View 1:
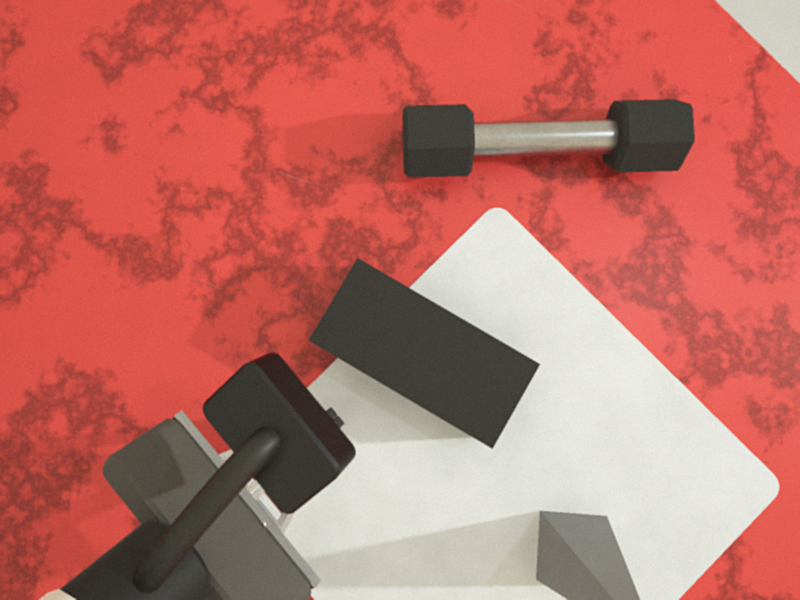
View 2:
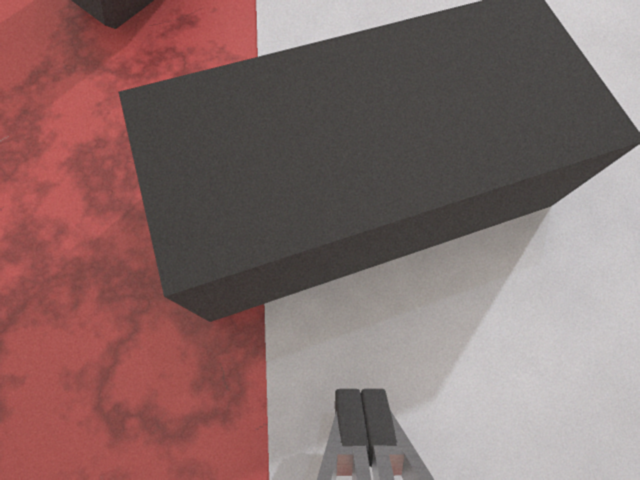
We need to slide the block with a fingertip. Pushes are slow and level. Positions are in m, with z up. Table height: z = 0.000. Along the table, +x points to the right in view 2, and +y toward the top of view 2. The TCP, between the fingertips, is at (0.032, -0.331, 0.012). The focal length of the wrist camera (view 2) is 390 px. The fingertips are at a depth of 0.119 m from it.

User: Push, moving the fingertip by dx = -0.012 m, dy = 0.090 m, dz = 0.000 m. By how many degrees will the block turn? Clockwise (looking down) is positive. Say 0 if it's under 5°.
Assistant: 32

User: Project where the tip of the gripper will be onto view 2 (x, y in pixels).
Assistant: (321, 143)

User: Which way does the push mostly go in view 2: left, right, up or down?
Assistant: up

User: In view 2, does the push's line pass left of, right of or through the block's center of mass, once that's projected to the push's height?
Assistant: Left of it

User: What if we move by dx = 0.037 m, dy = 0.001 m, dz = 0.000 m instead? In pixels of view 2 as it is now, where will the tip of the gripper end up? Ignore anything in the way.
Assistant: (480, 393)

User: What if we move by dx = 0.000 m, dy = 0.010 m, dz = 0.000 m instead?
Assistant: (358, 361)

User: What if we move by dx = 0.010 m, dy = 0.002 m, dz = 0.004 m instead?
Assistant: (395, 390)
